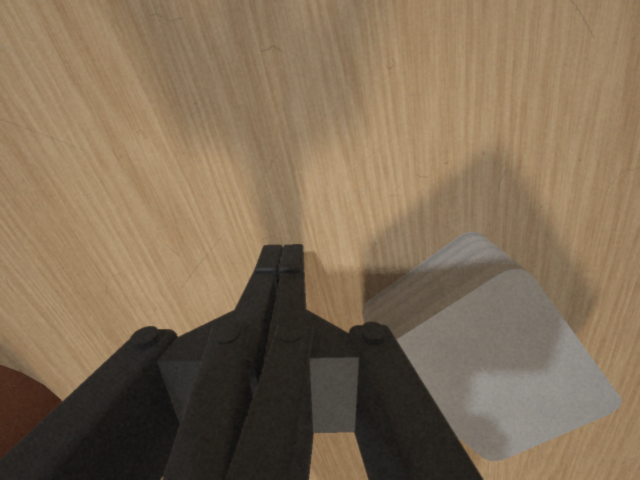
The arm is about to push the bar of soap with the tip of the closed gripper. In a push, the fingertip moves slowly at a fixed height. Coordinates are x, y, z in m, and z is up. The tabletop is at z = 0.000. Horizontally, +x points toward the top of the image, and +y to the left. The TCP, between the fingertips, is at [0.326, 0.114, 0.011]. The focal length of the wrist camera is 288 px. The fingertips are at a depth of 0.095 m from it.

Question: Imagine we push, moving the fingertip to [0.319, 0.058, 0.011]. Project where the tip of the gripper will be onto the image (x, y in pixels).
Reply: [451, 293]

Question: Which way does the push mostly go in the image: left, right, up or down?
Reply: right

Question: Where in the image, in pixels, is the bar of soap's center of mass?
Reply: [484, 356]

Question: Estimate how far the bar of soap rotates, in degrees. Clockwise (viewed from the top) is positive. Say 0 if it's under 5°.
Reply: 12
